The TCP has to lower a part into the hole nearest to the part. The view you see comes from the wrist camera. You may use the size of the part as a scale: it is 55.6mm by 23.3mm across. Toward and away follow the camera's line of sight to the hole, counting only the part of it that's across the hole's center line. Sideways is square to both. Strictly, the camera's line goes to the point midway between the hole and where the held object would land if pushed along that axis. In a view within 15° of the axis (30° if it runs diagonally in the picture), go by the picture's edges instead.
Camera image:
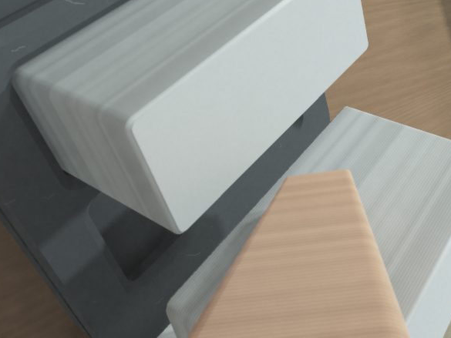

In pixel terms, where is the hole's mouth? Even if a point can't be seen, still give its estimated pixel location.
(214, 159)
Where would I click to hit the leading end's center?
(278, 227)
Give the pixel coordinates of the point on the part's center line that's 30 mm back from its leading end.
(415, 292)
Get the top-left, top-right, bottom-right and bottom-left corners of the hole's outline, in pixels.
(90, 211), (280, 50), (300, 123), (136, 289)
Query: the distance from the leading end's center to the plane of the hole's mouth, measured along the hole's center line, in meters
0.025 m
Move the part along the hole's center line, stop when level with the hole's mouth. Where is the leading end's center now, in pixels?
(195, 187)
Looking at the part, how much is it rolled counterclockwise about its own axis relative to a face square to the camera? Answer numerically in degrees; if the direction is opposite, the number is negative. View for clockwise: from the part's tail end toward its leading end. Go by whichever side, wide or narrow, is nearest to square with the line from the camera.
-31
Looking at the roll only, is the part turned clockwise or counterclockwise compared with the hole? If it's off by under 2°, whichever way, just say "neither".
clockwise
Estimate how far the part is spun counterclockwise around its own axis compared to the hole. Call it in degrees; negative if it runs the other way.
-3
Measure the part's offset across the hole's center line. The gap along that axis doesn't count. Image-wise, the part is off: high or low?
Low
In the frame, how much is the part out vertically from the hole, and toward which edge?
7 mm, toward the bottom edge
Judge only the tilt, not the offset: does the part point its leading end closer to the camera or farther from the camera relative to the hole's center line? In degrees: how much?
closer, 5°
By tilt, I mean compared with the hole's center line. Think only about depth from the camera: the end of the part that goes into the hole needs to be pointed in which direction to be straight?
Away from the camera
